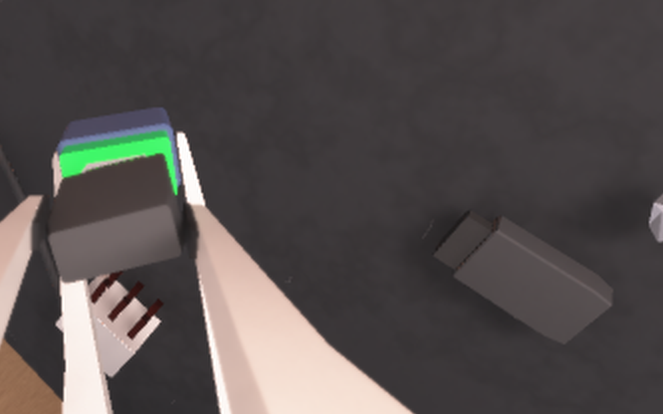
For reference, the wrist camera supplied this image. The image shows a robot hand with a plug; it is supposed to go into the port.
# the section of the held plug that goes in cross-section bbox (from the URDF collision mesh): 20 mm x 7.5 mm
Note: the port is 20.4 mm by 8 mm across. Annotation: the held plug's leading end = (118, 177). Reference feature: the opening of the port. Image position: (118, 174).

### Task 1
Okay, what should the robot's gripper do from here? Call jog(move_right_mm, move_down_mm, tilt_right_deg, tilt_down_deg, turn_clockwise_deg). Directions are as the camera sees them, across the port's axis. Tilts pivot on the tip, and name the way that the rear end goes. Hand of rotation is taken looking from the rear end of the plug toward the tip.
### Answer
jog(0.0, 0.1, 0, 0, 5)
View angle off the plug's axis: 14°
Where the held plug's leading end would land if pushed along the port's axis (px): (118, 174)
